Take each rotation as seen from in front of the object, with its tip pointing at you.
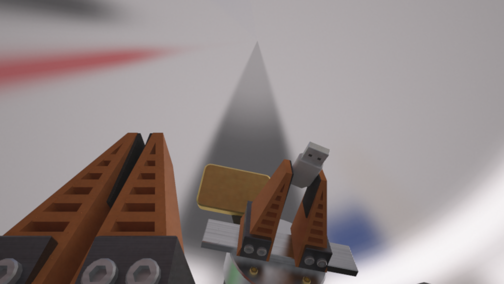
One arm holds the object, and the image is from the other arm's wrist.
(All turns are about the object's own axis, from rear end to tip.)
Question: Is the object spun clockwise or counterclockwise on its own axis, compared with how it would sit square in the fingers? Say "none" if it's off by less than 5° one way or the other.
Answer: Clockwise
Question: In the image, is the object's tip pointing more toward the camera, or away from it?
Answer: Toward
